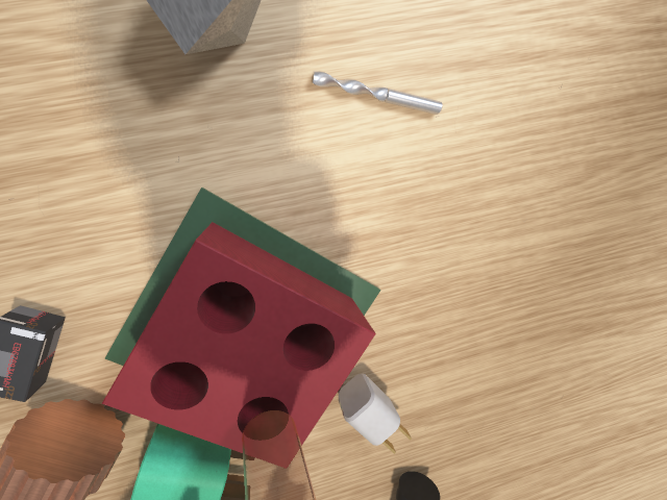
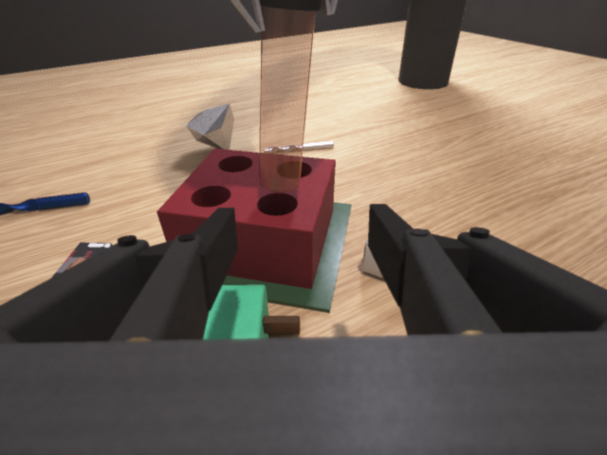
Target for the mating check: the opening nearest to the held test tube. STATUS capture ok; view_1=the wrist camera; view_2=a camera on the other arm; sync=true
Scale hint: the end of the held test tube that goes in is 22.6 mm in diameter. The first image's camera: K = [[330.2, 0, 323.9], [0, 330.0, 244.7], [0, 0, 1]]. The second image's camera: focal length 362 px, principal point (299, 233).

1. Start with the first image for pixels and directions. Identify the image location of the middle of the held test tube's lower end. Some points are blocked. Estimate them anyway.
(269, 432)
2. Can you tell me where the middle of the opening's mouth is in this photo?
(263, 418)
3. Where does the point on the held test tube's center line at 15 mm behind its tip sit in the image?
(274, 461)
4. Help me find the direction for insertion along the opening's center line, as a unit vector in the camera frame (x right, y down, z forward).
[-0.18, -0.23, 0.96]
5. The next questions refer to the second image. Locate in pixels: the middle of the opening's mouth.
(277, 203)
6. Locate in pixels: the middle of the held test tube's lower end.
(279, 182)
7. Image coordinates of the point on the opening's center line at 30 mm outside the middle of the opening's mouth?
(274, 155)
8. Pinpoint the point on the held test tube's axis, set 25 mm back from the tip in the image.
(281, 139)
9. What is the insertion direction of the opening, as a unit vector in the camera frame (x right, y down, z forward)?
[0.01, 0.78, 0.63]
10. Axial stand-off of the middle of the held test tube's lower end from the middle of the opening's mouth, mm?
11.6 mm
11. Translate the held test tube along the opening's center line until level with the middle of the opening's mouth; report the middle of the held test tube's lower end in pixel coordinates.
(280, 200)
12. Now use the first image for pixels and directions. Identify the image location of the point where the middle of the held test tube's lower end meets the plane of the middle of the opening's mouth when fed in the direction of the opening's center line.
(268, 412)
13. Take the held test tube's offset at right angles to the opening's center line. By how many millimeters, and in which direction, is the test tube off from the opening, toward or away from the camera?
2.9 mm toward the camera
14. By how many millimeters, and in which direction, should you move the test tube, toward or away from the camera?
2.9 mm away from the camera
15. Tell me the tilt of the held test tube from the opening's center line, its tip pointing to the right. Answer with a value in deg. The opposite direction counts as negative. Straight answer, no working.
-6
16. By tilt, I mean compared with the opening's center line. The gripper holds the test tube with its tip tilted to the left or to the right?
The tip is tilted to the left.
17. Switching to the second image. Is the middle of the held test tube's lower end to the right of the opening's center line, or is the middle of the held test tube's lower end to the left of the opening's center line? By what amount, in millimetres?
1.8 mm right
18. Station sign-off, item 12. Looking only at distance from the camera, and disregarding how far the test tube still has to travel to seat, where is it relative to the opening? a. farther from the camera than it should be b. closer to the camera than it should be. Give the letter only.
a
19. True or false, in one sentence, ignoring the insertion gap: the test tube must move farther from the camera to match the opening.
False, it must not move farther from the camera.
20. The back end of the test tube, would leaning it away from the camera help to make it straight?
No
